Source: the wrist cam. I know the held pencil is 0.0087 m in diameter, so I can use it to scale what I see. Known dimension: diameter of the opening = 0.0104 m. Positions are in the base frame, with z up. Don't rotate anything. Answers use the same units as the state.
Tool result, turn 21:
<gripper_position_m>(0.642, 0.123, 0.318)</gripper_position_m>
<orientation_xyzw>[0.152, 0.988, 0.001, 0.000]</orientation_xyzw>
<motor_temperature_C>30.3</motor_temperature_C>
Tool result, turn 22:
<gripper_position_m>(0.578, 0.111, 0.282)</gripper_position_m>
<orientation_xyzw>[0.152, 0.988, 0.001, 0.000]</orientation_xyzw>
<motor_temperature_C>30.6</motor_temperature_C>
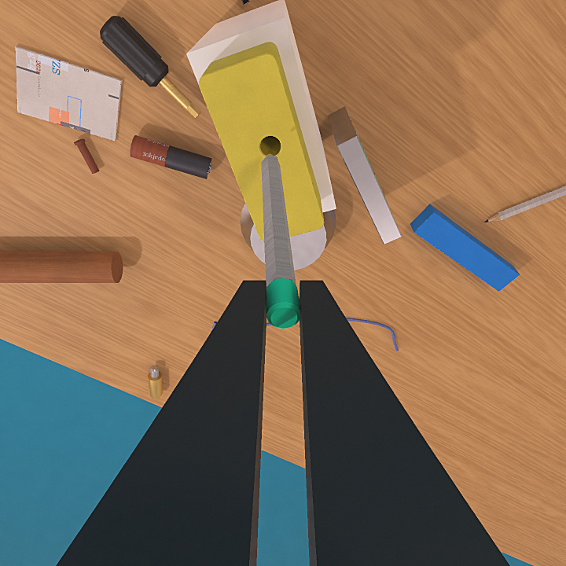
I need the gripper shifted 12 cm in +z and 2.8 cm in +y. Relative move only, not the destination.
(0.000, 0.028, 0.120)

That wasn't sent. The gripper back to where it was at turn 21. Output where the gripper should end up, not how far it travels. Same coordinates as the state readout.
(0.642, 0.123, 0.318)
